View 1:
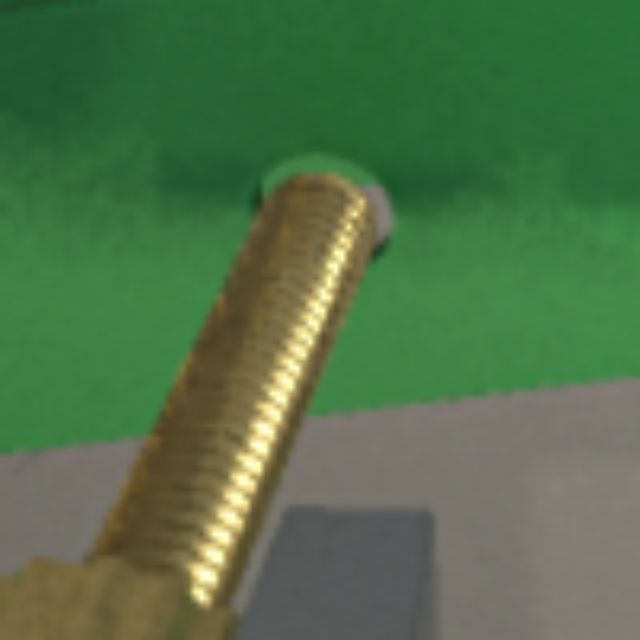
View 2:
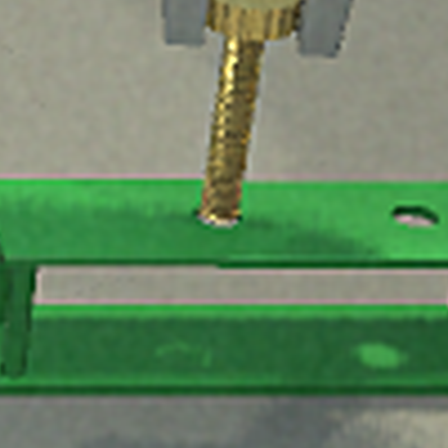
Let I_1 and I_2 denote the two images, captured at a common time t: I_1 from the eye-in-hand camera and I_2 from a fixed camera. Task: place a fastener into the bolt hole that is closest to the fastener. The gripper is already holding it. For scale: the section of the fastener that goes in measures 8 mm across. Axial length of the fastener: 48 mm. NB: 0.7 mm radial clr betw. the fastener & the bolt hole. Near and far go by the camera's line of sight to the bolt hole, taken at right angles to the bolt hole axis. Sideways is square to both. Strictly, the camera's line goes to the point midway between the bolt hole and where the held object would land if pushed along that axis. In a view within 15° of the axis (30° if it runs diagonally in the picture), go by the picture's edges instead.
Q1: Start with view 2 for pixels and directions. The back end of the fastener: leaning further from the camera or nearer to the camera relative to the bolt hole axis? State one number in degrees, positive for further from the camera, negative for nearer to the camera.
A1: 0
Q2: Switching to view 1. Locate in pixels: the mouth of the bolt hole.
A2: [322, 217]
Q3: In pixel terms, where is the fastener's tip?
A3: [320, 221]
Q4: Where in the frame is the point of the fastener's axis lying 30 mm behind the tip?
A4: [173, 551]
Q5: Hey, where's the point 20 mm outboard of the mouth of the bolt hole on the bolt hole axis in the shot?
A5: [231, 419]
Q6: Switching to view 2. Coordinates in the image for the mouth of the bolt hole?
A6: [218, 215]
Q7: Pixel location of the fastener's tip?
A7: [218, 213]
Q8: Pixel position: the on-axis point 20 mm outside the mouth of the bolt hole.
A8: [232, 123]
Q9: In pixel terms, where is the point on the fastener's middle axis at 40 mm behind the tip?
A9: [247, 26]
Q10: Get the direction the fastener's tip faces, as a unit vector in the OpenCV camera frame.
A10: [-0.07, 0.80, 0.59]
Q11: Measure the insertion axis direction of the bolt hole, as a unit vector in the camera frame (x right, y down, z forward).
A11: [-0.07, 0.80, 0.59]
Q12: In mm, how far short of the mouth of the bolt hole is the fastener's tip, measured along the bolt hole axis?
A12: 0.2 mm
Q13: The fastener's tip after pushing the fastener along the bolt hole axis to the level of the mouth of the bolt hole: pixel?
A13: [218, 214]
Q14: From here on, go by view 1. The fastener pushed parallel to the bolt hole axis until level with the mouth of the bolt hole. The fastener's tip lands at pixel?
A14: [321, 219]
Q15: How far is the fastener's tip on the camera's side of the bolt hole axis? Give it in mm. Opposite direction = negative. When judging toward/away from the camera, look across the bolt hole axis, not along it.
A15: -0.2
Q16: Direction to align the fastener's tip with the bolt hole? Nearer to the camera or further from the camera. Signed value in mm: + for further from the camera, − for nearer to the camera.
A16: -0.2
